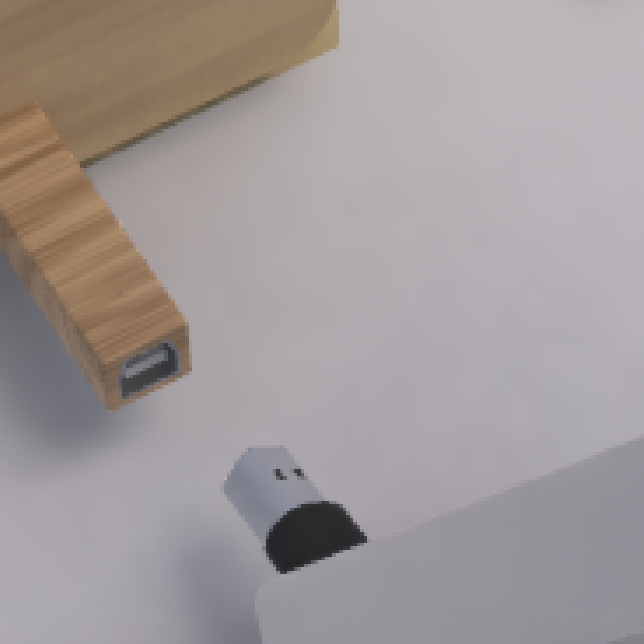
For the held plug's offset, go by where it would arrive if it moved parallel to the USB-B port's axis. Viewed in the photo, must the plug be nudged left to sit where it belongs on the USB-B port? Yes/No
Yes
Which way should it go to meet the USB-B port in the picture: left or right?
Left
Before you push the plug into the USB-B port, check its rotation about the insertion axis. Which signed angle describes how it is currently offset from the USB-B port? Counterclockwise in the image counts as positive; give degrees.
-36°
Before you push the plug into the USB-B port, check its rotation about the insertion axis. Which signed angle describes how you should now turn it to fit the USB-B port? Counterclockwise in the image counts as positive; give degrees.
+36°
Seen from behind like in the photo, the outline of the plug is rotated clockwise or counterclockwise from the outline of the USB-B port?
clockwise
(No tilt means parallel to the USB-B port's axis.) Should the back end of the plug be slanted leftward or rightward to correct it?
It should be slanted leftward.
